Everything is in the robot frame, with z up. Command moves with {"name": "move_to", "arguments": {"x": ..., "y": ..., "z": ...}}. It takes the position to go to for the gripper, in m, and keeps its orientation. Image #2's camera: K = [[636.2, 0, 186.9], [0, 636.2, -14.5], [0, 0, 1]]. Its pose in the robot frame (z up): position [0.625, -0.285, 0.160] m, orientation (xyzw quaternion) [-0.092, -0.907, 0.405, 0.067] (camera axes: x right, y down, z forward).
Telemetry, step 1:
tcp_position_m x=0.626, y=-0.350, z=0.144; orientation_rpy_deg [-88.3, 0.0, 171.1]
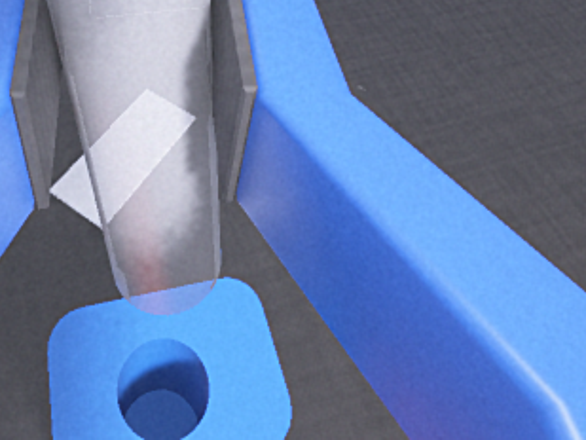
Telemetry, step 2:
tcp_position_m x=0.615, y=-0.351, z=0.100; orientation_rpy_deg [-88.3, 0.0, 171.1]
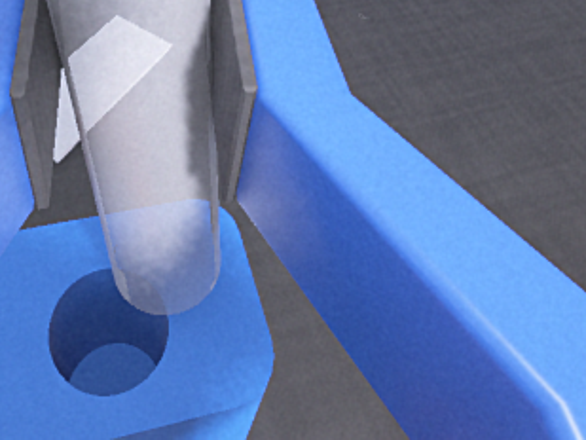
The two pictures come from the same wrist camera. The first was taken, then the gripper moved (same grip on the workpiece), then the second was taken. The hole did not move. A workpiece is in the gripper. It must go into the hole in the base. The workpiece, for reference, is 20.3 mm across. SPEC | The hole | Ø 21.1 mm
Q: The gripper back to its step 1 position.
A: {"name": "move_to", "arguments": {"x": 0.626, "y": -0.350, "z": 0.144}}

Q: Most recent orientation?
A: [-88.3, 0.0, 171.1]

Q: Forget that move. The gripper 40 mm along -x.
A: {"name": "move_to", "arguments": {"x": 0.575, "y": -0.351, "z": 0.100}}
